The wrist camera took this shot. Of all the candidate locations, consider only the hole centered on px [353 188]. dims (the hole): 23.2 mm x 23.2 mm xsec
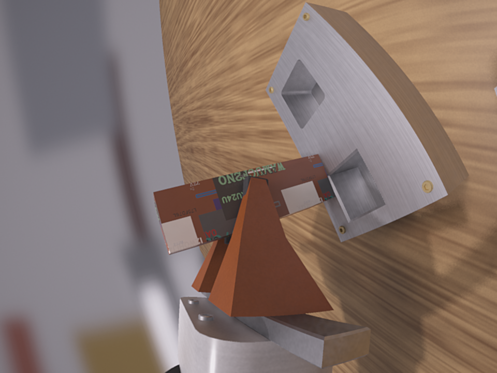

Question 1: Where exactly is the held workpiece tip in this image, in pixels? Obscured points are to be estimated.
(314, 182)
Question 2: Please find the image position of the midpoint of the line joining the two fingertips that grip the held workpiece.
(244, 189)
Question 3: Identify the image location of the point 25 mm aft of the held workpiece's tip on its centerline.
(273, 194)
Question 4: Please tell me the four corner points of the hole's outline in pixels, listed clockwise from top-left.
(328, 176), (356, 151), (383, 203), (349, 220)
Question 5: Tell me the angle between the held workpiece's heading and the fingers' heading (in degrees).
66
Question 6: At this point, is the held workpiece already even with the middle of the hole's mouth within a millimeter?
yes
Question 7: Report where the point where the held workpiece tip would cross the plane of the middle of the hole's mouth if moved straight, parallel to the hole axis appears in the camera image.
(315, 182)
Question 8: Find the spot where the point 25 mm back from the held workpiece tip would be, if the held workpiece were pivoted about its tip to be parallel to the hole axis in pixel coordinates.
(272, 195)
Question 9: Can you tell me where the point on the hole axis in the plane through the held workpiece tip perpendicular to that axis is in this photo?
(352, 188)
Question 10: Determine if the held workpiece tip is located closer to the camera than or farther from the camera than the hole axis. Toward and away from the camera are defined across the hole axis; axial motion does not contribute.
farther
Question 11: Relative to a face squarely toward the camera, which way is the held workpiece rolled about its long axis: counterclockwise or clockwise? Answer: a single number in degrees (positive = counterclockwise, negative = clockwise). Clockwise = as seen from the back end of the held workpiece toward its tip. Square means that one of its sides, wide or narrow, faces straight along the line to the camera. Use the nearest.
8
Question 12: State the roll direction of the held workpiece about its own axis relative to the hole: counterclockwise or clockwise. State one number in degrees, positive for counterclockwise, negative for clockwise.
-6
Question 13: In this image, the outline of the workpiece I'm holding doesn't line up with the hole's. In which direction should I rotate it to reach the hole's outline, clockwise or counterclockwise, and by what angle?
Counterclockwise, 6°.
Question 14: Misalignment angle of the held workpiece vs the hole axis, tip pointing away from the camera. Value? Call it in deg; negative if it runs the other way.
3
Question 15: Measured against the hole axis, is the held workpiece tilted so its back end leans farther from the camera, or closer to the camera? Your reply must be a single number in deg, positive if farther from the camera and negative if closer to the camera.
-3
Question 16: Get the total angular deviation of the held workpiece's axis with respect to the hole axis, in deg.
3
